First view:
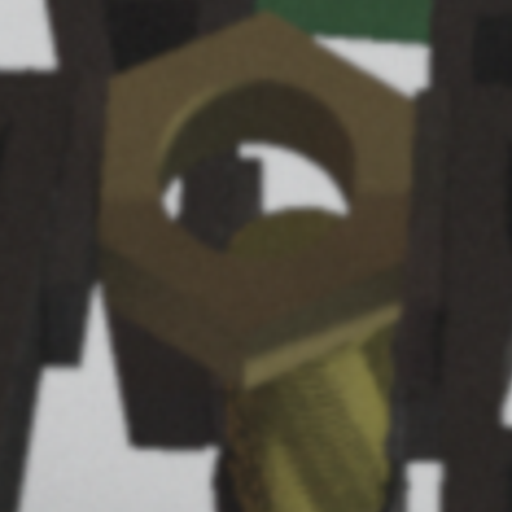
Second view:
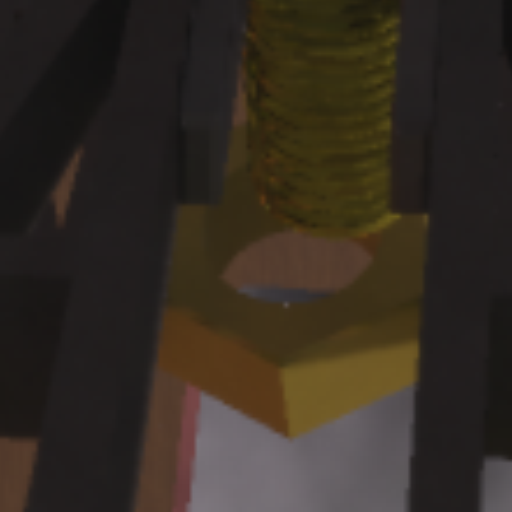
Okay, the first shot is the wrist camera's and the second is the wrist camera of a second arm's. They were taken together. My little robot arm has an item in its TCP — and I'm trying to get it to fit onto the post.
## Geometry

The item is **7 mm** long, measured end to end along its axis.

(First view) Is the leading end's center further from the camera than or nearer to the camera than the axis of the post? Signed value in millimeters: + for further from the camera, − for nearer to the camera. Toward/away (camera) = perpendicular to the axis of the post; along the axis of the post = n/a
+0.5
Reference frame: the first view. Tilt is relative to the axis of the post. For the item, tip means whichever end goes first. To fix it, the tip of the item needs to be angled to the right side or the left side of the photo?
It needs to be angled to the right side.
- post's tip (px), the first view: (303, 281)
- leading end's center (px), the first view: (254, 233)
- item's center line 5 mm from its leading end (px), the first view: (256, 185)
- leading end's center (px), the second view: (292, 226)
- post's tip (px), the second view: (336, 169)
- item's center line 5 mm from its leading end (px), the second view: (299, 283)
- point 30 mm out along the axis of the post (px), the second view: (343, 486)
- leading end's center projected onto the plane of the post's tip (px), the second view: (290, 171)
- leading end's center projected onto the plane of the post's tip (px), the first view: (256, 274)
